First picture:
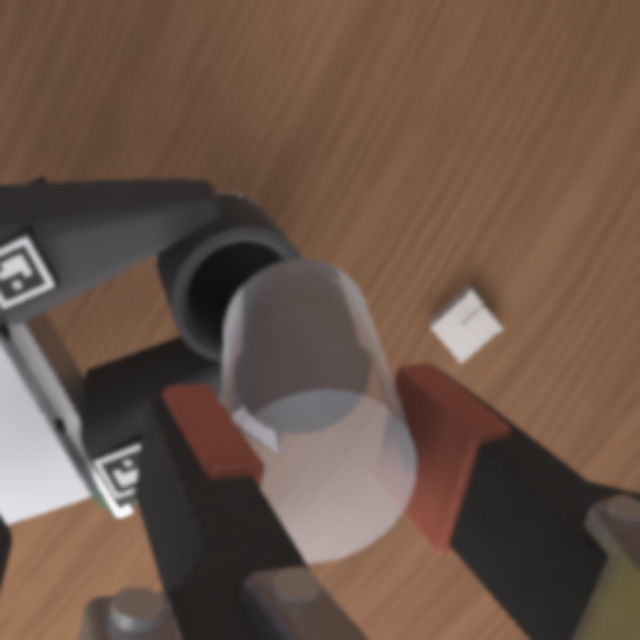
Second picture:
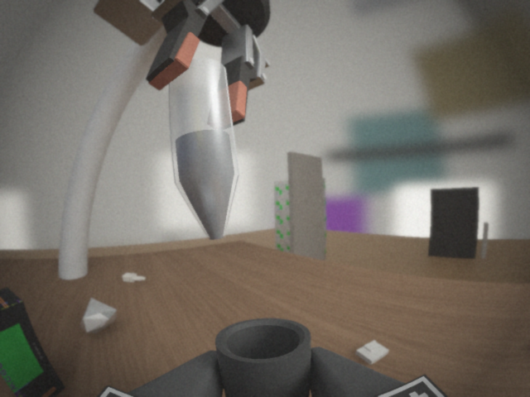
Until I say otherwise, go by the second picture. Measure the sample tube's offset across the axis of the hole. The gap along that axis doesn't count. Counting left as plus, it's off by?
15 mm
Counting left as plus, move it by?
-15 mm
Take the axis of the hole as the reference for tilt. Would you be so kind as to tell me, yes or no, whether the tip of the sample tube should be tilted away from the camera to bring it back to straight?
No
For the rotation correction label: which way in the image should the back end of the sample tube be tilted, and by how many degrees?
Right, 6.6°
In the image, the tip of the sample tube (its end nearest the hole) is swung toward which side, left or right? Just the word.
right
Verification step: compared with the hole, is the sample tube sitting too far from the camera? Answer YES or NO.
YES
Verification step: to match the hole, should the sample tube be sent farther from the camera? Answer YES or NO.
NO
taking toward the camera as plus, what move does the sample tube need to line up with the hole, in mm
+11 mm
